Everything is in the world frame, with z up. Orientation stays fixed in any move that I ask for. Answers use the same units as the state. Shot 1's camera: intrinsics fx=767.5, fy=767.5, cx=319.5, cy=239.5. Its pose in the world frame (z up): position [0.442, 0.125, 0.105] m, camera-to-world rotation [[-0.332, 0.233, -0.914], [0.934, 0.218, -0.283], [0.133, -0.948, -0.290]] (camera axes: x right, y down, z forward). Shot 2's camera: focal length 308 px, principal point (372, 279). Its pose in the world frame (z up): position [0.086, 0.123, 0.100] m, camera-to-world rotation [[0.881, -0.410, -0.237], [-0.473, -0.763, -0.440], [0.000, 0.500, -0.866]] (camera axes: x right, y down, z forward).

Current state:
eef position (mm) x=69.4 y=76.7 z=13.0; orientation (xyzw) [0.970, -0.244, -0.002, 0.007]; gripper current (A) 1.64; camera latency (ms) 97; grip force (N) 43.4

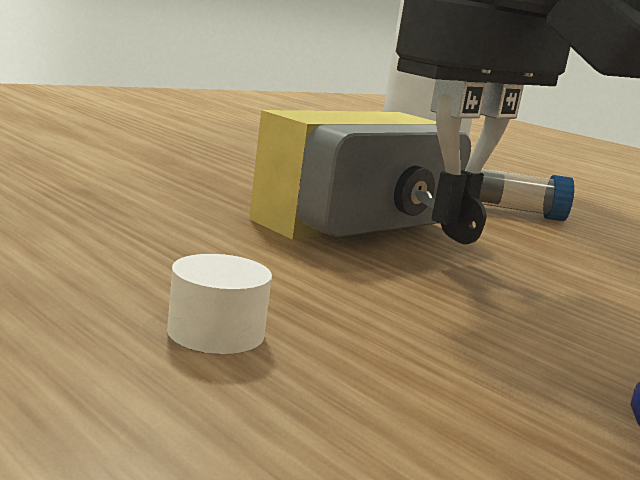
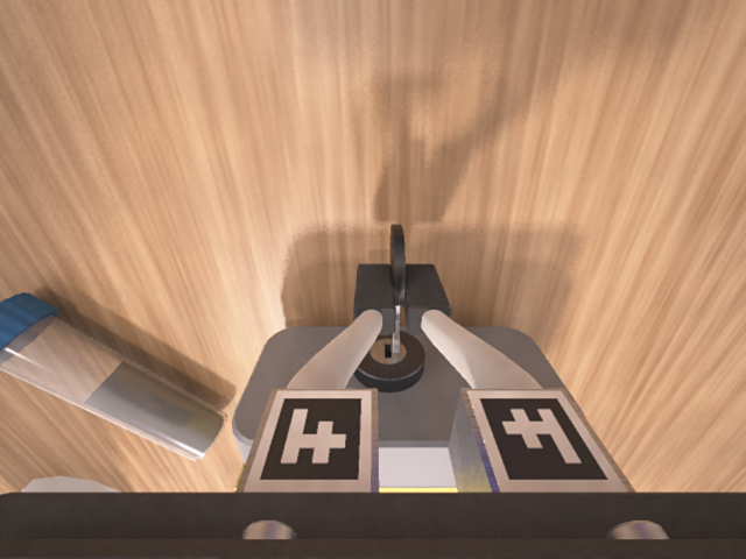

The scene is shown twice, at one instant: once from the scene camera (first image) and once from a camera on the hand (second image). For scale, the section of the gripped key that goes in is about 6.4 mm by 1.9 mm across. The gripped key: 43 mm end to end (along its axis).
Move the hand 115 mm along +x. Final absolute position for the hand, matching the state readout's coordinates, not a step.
x=184.4 y=76.7 z=13.0
